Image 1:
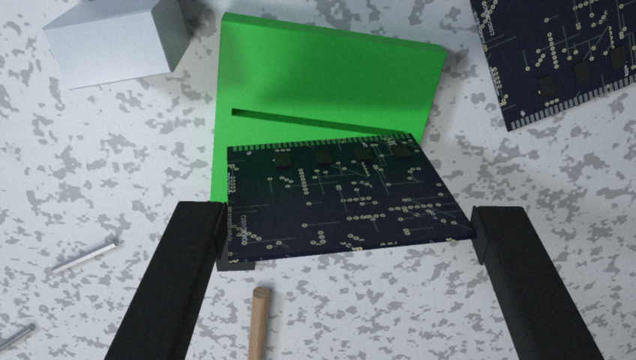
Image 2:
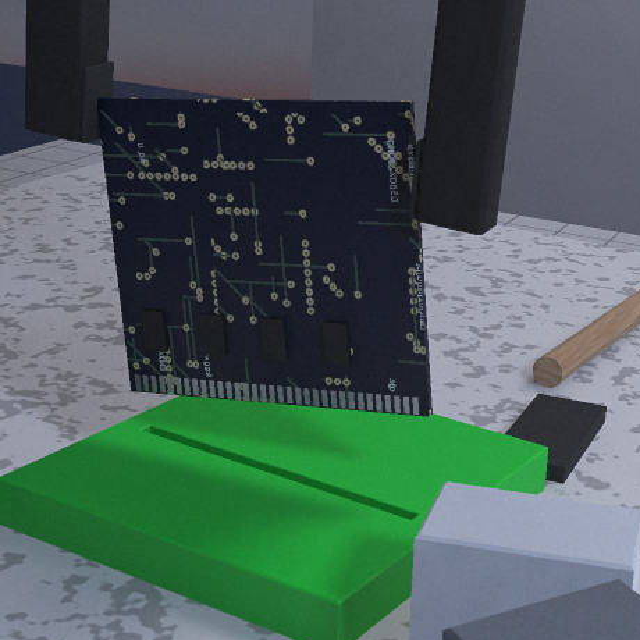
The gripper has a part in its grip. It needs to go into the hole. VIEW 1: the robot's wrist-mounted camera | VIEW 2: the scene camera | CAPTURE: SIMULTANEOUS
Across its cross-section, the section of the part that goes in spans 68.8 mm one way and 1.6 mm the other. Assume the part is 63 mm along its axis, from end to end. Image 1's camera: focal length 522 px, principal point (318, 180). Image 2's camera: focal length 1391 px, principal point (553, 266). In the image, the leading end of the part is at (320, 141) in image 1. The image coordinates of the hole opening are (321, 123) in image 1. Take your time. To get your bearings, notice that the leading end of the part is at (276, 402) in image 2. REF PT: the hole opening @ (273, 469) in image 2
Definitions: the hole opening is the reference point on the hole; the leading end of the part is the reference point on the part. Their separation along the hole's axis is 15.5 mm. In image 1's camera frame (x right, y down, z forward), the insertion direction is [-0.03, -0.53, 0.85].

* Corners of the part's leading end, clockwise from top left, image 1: (230, 146), (407, 133), (407, 136), (231, 149)
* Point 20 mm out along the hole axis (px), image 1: (322, 147)
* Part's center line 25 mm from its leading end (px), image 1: (332, 176)
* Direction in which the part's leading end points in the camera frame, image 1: [-0.15, -0.53, 0.84]
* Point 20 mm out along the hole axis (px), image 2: (275, 381)
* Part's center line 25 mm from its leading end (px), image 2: (266, 285)
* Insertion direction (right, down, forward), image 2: [-0.08, 0.95, 0.30]
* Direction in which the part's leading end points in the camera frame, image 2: [0.03, 0.97, 0.26]
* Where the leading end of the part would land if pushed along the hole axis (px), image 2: (275, 470)
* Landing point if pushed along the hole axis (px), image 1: (319, 123)

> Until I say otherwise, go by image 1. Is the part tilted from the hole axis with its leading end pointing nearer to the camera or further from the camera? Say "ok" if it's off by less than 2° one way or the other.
ok

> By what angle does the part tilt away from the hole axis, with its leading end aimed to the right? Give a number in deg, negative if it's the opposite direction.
-7.1

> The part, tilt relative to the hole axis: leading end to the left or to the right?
Left

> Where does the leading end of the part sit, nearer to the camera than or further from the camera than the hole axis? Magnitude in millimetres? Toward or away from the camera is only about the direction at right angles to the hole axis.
0 mm

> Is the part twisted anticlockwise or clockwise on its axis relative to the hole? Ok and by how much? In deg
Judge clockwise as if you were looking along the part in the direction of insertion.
9.3° anticlockwise
